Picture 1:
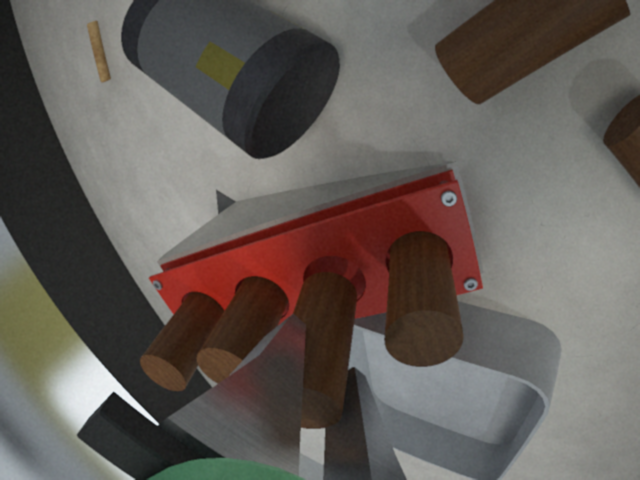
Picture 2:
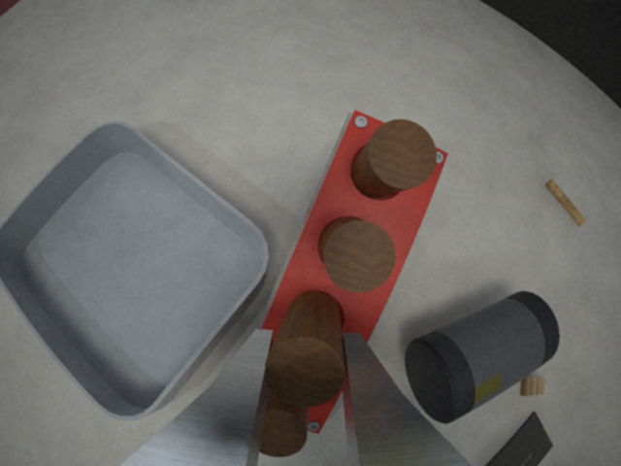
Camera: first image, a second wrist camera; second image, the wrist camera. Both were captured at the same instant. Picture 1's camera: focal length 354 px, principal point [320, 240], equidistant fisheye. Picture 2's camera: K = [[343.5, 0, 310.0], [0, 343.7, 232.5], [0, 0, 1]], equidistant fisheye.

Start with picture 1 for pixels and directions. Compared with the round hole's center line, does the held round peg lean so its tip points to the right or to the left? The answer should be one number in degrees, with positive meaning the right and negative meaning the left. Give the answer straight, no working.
-2
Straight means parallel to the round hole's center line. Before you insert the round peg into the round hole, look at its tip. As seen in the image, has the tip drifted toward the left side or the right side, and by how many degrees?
The left side, 2 degrees
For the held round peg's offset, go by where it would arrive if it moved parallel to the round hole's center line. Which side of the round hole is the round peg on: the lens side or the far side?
the far side
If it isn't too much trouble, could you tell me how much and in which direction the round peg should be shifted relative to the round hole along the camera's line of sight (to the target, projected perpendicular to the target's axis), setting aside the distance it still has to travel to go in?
3.1 mm toward the camera
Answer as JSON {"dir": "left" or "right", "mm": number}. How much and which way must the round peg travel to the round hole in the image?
{"dir": "right", "mm": 0.8}
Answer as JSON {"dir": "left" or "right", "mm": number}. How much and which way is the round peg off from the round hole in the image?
{"dir": "left", "mm": 0.8}
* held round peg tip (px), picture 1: [328, 295]
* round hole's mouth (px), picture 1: [334, 283]
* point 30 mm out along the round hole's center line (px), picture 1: [321, 325]
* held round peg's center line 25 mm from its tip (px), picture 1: [320, 333]
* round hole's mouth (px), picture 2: [315, 319]
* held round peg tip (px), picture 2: [313, 316]
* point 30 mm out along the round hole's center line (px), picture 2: [315, 338]
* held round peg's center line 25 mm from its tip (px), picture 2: [310, 334]
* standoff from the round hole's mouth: 6.1 mm
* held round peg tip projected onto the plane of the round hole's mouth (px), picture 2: [313, 313]
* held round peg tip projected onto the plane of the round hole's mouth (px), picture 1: [331, 287]
